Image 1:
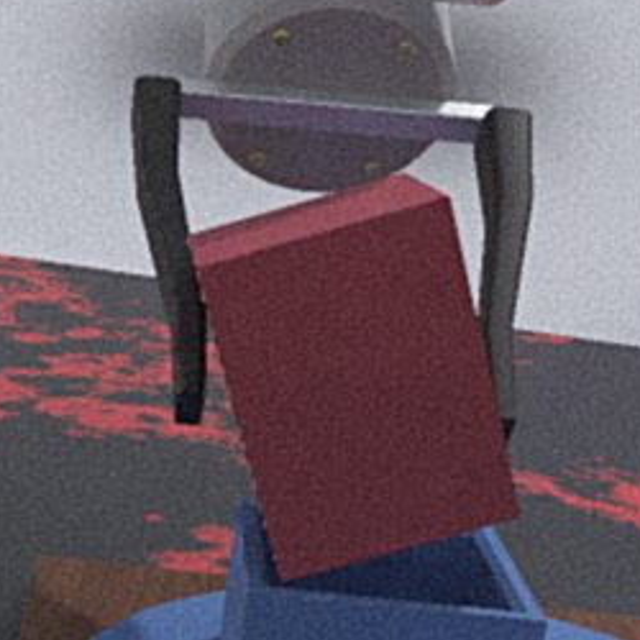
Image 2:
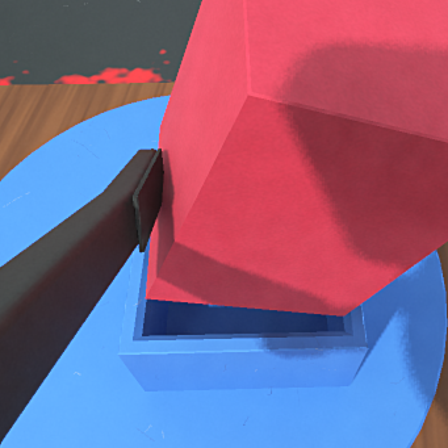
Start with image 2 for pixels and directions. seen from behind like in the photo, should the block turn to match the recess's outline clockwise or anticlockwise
clockwise
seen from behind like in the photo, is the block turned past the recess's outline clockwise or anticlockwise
anticlockwise
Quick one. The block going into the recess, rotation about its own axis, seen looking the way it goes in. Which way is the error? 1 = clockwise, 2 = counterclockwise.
2
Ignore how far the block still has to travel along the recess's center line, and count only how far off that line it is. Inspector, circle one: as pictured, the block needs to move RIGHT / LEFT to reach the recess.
Left
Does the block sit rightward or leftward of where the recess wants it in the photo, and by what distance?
Rightward, 1 mm
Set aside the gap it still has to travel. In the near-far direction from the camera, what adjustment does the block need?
Move it nearer the camera.
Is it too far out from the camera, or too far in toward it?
Too far out from the camera, 2 mm.
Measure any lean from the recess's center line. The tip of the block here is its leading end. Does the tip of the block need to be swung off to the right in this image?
Yes.
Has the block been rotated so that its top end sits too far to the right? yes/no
yes
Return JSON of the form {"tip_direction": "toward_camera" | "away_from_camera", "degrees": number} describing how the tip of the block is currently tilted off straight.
{"tip_direction": "away_from_camera", "degrees": 2}
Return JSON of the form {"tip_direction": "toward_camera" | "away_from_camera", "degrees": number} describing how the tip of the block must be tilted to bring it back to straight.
{"tip_direction": "toward_camera", "degrees": 2}
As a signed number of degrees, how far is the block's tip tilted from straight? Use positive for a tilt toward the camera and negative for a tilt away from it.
-2°
